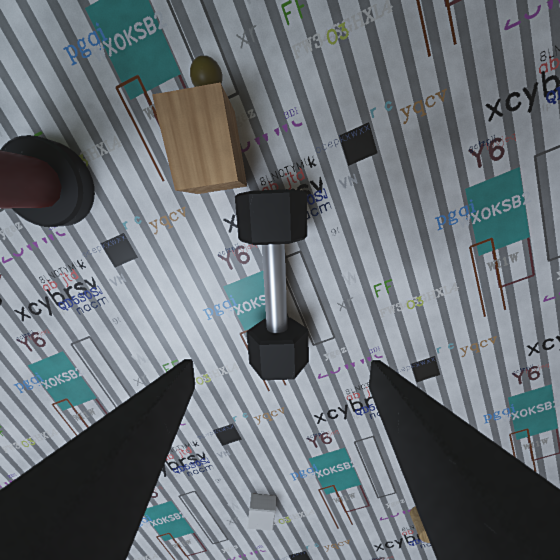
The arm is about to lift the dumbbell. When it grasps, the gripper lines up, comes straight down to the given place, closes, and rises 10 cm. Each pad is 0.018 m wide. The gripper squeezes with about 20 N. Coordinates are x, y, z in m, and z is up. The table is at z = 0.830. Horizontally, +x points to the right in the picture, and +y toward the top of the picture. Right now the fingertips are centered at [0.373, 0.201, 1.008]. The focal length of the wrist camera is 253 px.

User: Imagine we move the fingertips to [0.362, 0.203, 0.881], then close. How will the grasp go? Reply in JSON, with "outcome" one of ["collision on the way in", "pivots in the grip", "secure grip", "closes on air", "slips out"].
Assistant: {"outcome": "closes on air"}

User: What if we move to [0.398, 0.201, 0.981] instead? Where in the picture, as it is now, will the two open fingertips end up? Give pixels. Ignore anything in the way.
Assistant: [246, 346] and [393, 346]

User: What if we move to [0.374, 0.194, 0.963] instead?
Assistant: [217, 342] and [349, 343]

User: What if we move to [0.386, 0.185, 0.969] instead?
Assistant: [233, 358] and [367, 359]

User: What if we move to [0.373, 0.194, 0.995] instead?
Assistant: [202, 370] and [361, 371]

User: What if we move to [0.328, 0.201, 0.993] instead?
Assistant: [129, 356] and [286, 356]

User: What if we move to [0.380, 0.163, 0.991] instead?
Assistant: [218, 406] and [365, 407]

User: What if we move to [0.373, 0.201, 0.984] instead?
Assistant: [206, 349] and [357, 349]

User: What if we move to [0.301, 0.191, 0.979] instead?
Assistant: [102, 357] and [244, 357]
